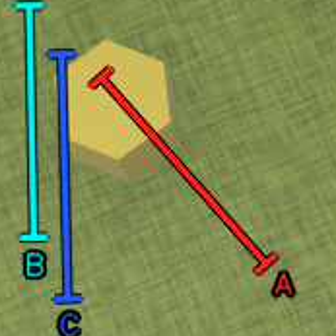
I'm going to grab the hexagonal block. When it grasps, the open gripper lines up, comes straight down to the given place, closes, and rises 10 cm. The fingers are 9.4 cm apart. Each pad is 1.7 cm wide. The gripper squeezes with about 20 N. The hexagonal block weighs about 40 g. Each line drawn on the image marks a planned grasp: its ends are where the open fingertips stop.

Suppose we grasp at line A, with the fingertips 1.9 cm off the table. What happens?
A finger hits the hexagonal block on the way in.
